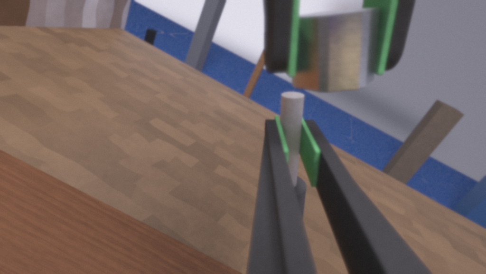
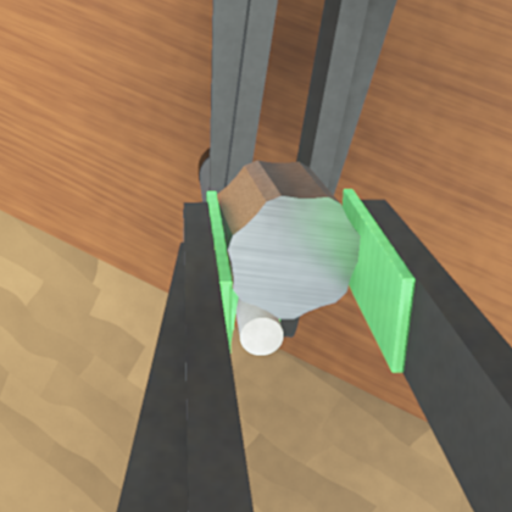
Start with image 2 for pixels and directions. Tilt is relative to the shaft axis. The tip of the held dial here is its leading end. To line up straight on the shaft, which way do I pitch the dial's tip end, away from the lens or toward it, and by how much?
Away from the lens, 3°

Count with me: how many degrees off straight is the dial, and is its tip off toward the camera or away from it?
3 degrees, toward the camera.

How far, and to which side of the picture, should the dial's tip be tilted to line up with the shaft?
5° to the right

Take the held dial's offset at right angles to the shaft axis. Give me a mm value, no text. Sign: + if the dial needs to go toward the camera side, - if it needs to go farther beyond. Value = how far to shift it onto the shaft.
-24.5
